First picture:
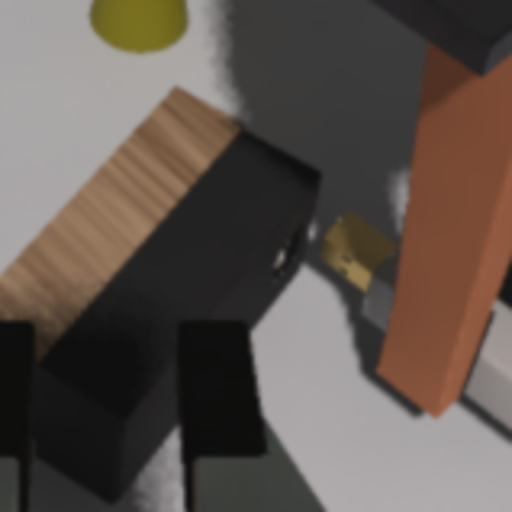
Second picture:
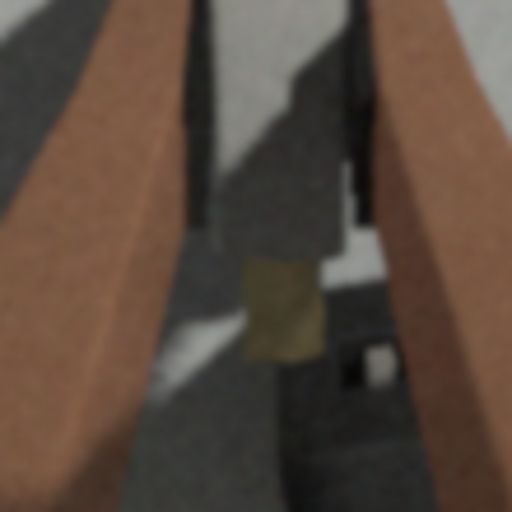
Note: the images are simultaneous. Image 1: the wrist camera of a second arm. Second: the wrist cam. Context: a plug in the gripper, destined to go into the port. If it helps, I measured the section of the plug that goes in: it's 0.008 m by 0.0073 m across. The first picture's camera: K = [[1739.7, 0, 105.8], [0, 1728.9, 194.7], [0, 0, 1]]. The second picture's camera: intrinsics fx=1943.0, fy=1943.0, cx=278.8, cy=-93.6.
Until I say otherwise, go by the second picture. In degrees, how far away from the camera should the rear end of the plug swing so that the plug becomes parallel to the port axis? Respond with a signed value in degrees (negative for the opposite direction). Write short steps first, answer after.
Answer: If it were straight, the plug would be seen about 59° from end-on
It's seen about 58° from end-on
Its rear end leans 59 - 58 = 1° closer to the camera, so its tip points farther from the camera
Answer: 1

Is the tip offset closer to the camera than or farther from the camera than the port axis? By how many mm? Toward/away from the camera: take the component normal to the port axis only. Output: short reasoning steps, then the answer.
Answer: The second picture: tip at (284, 340), port at (379, 359)
The first picture: tip at (333, 234), port at (285, 257)
Let g be the gap along the axis, d the offset away from the second picture's camera, and s the offset to the right in the second picture
s ≈ -8.4 mm
In the second picture it looks 3.4 mm out along the axis: 0.84 g + 0.54 d + 0.01 s = 3.4
In the first picture it looks -7.8 mm across the axis (down is positive): 0.5 d + 0.87 s = -7.8
Solving: g = 4.8 mm, d = -1.0 mm
Answer: closer, 1.0 mm

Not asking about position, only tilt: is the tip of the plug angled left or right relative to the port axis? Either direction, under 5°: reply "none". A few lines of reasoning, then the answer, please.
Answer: Tip at (284, 340)
30 mm back along its center line: (279, 45)
If it were straight, that would be at (223, 50)
The difference has a component of 55.6 px right
At about 11.3 px/mm, that's 55.6 / 11.3 = 4.9 mm
Its rear end leans asin(4.9 / 30) = 9° that way, so its tip points left
Answer: left

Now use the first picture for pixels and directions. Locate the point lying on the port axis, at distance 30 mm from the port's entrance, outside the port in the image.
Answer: (433, 341)

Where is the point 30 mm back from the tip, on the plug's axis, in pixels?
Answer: (467, 336)

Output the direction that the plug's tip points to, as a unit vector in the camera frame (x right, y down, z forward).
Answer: [-0.71, -0.57, 0.40]

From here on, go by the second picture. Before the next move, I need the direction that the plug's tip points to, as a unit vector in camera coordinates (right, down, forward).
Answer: [0.02, 0.94, 0.33]

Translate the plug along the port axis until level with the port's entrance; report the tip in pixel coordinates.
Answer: (293, 383)

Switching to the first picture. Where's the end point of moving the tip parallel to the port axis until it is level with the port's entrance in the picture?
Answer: (310, 221)
